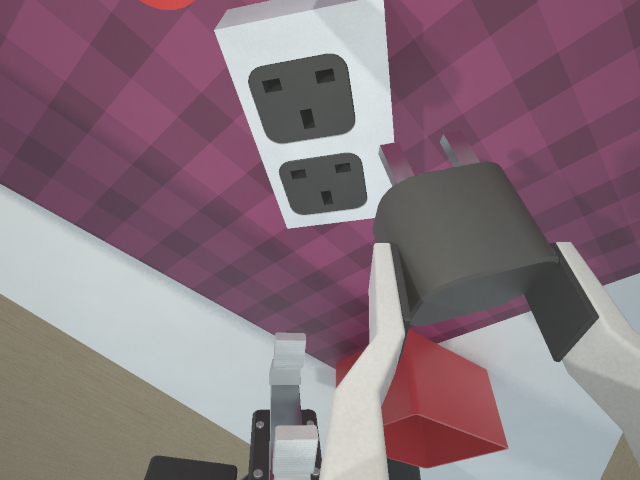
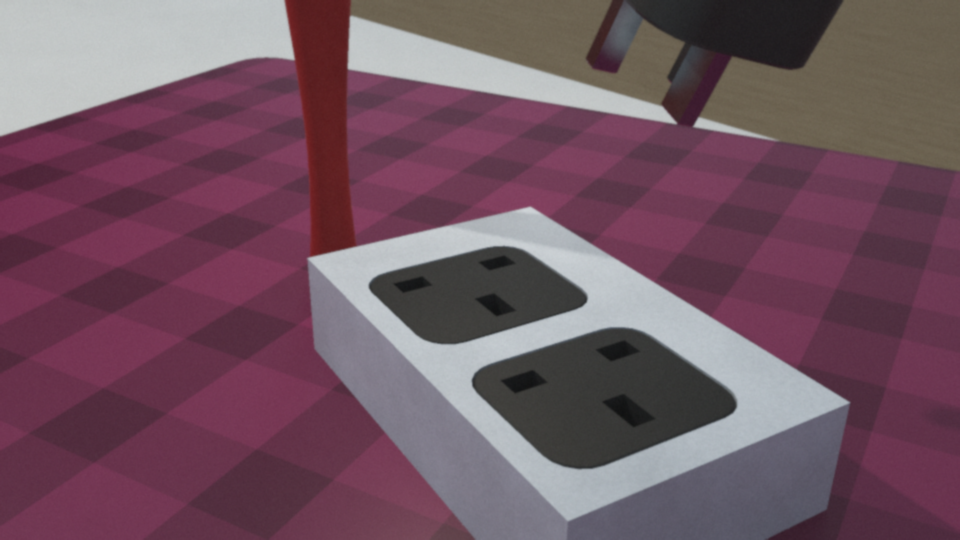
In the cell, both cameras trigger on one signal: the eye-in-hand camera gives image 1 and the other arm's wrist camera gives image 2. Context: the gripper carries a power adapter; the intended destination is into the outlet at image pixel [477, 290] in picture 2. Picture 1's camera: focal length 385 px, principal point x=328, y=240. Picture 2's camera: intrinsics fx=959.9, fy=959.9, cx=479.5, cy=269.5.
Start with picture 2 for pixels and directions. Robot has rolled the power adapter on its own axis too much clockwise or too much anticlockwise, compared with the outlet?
clockwise
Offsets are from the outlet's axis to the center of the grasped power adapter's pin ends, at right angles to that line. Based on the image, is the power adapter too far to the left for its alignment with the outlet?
No
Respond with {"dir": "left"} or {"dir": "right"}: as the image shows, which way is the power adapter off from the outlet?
{"dir": "right"}
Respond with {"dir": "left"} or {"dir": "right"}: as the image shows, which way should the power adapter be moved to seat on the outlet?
{"dir": "left"}
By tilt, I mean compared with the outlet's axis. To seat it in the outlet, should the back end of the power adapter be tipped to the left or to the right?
left
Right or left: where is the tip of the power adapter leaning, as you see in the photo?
left
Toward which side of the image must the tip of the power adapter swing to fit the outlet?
Right
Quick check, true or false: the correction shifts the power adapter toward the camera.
True
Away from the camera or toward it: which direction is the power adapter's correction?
Toward the camera.
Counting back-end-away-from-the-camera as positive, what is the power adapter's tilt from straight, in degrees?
-6 degrees
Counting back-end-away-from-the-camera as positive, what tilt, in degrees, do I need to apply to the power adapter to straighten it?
6 degrees
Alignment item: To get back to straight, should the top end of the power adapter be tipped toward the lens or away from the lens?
The top end should be tipped 6° away from the lens.
